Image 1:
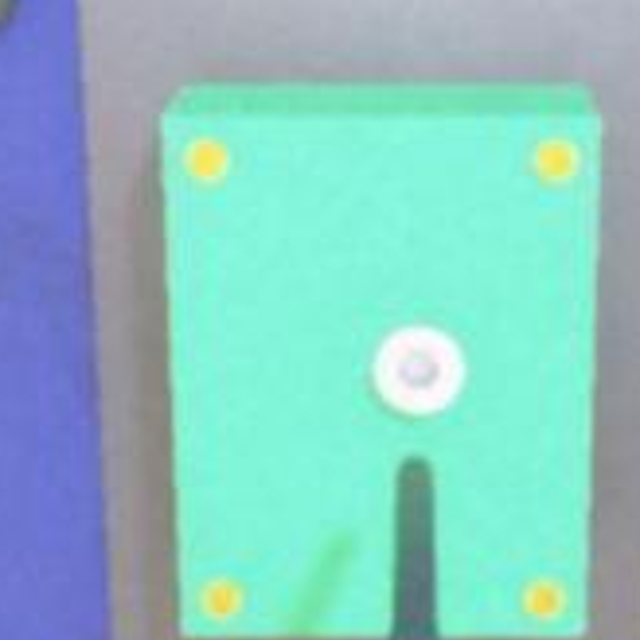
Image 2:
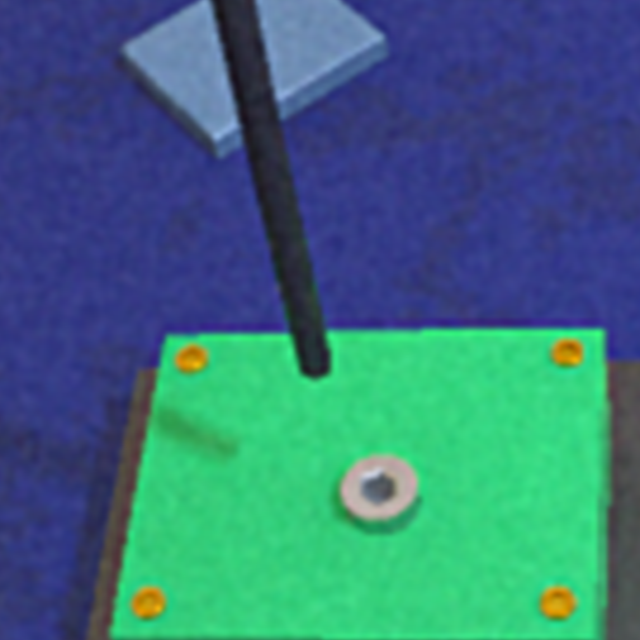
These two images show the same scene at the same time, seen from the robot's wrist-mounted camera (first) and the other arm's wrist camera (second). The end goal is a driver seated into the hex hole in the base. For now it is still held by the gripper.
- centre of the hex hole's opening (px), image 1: (419, 370)
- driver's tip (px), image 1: (415, 470)
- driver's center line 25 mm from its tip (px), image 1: (414, 535)
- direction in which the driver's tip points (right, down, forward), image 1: [0.00, -0.34, 0.94]
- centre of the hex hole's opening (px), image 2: (379, 486)
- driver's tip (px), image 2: (316, 368)
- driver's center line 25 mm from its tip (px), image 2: (288, 249)
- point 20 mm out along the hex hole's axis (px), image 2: (359, 408)
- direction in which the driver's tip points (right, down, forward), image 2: [0.01, 0.53, 0.85]
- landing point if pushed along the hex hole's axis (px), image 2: (348, 483)
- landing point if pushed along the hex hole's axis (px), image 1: (414, 404)
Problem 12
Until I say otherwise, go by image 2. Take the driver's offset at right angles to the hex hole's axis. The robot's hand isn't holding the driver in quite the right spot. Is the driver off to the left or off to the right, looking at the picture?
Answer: It's off to the left.
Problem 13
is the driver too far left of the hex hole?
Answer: yes
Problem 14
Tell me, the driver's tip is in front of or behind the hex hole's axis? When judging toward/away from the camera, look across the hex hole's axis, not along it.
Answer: behind
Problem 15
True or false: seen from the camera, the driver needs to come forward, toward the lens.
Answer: True
